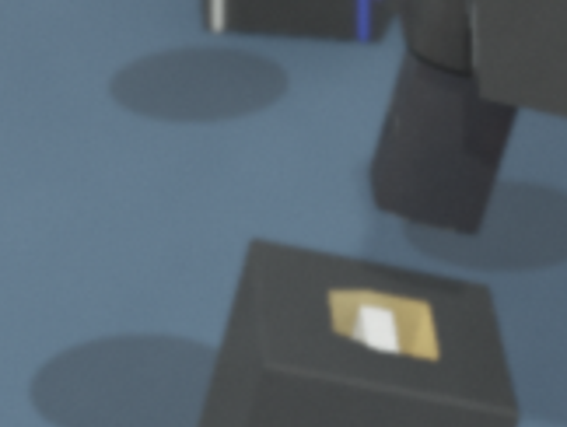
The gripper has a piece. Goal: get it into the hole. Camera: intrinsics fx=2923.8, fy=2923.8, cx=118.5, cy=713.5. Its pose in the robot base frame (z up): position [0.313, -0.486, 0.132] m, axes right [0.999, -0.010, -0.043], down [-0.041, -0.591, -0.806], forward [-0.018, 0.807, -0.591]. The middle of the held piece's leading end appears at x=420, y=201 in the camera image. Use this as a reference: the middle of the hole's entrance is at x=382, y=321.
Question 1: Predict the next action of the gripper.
It's lined up and straight, so slide it straight in.

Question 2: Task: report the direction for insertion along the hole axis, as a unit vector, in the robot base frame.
[-0.26, 0.00, -0.96]

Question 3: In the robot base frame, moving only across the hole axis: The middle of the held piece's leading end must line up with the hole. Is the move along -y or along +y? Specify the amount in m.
0.0000 m

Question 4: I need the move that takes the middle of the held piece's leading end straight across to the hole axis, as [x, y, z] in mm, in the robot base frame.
[0.0, 0.0, 0.0]

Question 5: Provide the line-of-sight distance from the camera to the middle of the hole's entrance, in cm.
21.3 cm

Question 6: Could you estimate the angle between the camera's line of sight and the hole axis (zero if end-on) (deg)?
64°

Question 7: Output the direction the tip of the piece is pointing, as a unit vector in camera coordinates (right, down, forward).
[-0.22, 0.79, 0.58]

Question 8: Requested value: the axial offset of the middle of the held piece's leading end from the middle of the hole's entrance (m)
0.0097 m

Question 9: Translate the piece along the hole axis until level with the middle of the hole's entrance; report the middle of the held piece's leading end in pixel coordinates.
x=382, y=321
